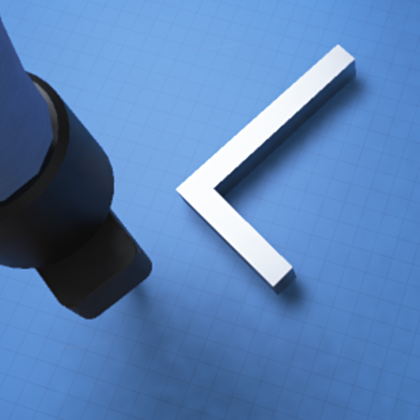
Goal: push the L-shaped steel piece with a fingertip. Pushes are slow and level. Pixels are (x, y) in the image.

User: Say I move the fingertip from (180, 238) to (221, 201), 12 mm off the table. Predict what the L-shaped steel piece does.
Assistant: It slides along with almost no turn.
